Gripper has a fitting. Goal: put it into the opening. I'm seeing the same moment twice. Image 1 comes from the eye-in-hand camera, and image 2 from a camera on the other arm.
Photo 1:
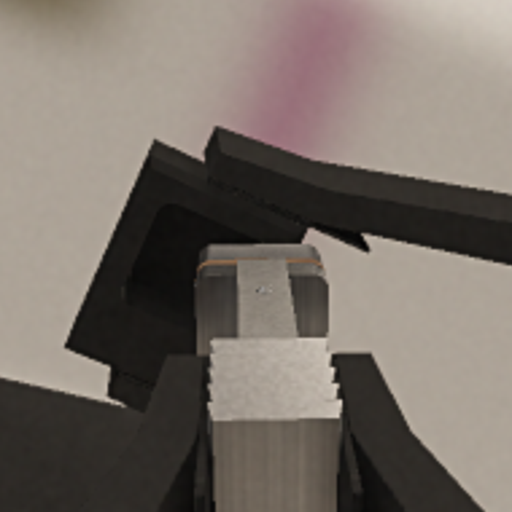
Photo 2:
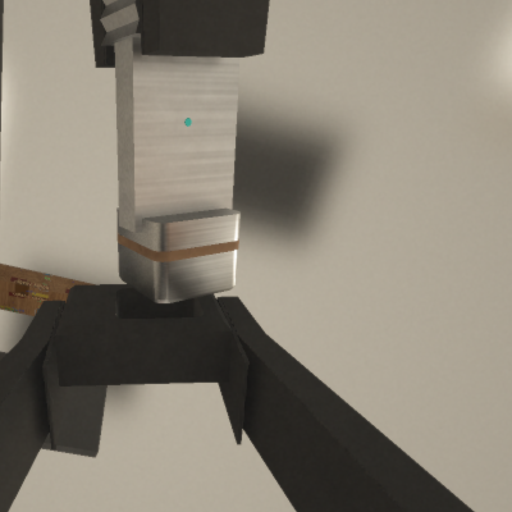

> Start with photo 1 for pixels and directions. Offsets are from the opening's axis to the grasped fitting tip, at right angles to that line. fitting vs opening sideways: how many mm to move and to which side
12.4 mm, left
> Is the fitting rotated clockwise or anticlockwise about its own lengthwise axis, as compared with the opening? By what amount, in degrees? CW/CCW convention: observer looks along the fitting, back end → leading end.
anticlockwise, 26 deg
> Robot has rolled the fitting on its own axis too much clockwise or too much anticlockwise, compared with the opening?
anticlockwise
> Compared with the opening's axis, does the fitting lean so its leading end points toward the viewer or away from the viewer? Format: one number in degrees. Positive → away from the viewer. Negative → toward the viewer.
0
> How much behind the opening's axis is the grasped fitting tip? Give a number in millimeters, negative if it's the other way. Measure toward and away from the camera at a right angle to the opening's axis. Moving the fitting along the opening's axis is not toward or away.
1.5
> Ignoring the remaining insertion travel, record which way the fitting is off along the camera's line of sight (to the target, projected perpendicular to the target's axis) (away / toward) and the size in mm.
Away, 1.5 mm
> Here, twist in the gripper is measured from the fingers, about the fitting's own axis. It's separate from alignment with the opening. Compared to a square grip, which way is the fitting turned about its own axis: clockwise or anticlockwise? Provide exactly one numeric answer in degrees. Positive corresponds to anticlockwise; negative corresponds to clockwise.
0
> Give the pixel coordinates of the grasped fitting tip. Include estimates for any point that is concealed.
(259, 299)
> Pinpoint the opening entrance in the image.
(194, 274)
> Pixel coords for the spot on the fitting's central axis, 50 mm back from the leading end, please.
(269, 425)
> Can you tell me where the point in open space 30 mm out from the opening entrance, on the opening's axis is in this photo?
(188, 333)
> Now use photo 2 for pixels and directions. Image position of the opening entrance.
(157, 301)
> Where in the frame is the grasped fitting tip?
(175, 283)
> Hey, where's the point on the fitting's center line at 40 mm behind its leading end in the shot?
(178, 105)
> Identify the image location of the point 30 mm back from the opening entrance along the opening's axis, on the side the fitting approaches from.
(157, 190)
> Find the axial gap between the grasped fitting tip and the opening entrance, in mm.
9.5 mm
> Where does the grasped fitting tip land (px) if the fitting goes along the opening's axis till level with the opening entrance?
(175, 318)
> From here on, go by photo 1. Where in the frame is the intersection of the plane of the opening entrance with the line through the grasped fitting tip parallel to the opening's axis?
(258, 282)
